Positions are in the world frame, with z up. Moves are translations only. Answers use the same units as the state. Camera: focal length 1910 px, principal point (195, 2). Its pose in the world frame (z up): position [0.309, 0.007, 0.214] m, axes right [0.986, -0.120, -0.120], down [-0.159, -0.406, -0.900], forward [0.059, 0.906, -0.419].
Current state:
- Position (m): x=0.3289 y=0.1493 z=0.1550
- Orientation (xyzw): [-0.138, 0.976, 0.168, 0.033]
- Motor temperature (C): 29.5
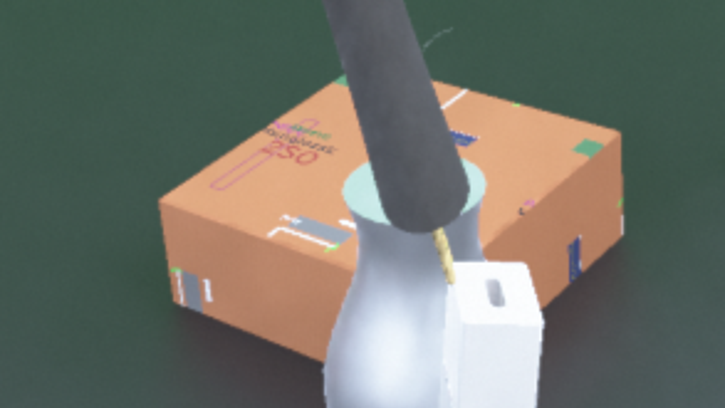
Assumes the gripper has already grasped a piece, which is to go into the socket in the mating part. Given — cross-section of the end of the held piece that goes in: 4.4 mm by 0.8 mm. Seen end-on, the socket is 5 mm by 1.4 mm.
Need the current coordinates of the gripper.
x=0.3289 y=0.1493 z=0.1550
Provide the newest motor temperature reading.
29.5 C
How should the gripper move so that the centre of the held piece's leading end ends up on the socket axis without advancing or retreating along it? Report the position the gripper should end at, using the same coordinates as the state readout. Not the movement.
x=0.3320 y=0.1461 z=0.1547
